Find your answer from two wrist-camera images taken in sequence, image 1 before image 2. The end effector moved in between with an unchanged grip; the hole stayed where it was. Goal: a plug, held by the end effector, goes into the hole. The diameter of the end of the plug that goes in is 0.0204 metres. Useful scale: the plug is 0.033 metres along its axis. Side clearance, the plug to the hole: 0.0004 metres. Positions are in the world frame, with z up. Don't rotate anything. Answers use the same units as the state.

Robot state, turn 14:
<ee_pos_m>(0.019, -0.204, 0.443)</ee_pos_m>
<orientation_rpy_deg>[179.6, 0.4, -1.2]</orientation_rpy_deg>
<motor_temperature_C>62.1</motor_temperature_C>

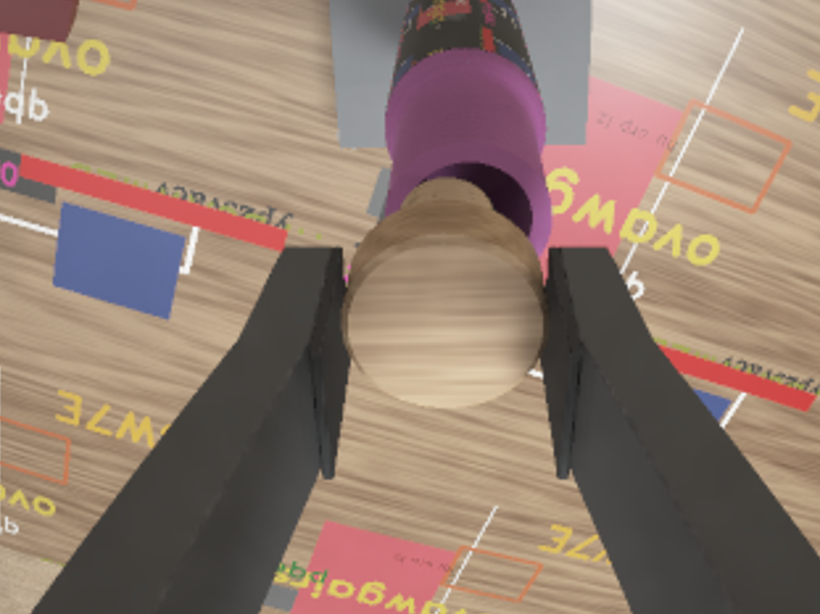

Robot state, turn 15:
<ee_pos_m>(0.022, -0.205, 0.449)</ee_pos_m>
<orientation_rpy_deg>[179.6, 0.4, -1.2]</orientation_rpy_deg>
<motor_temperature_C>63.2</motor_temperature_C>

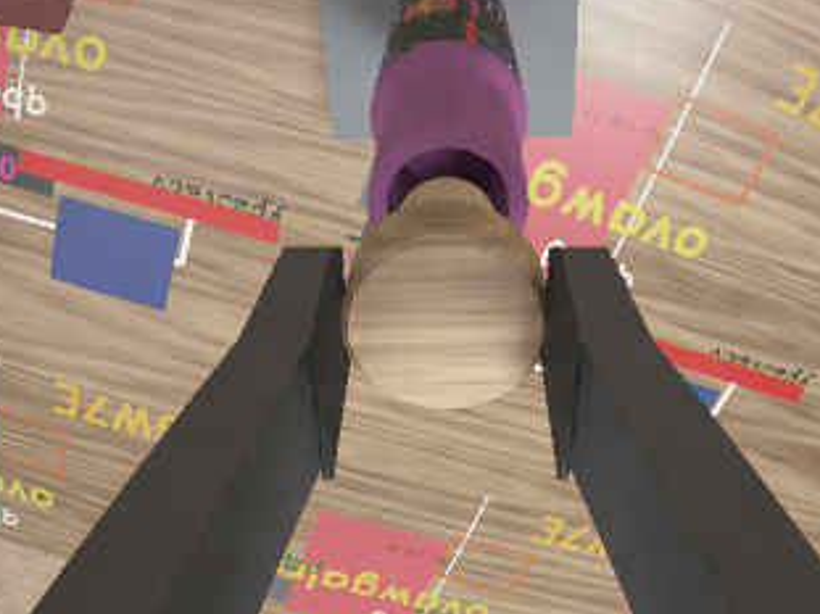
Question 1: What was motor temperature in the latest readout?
63.2 C
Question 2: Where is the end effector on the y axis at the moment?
-0.205 m
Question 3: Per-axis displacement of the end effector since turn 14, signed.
(0.003, -0.001, 0.006)
